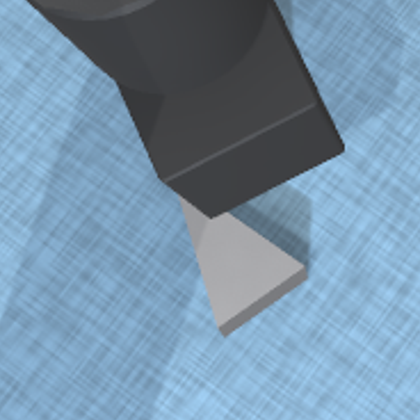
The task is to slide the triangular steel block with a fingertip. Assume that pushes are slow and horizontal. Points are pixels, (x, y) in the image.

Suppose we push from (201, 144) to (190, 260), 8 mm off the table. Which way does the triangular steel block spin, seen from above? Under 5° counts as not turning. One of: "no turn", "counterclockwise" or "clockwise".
counterclockwise

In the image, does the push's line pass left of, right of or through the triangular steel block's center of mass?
Left of it

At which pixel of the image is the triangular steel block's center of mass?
(234, 261)
